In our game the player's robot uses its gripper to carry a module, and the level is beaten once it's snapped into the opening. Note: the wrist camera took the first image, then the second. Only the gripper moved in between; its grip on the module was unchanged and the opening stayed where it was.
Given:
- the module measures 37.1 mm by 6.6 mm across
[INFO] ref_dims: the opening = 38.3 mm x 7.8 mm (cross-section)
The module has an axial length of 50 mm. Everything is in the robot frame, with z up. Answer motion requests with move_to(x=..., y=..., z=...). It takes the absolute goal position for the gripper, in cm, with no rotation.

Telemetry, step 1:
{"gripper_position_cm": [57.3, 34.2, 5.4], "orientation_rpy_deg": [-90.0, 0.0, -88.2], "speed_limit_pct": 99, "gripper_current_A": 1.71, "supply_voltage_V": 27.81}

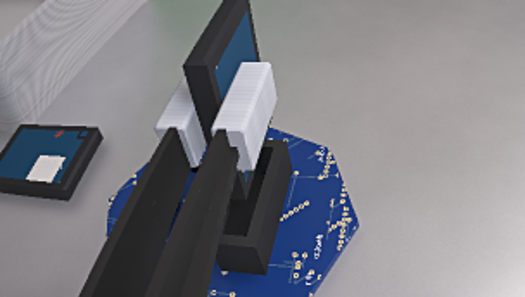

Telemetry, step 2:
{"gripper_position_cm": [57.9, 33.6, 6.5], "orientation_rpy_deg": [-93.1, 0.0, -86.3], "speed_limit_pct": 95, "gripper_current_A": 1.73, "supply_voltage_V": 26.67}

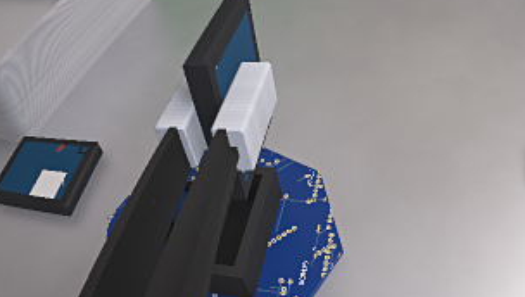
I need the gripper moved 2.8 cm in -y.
move_to(x=57.9, y=30.8, z=6.5)
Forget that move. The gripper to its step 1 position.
move_to(x=57.3, y=34.2, z=5.4)
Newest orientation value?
[-93.1, 0.0, -86.3]
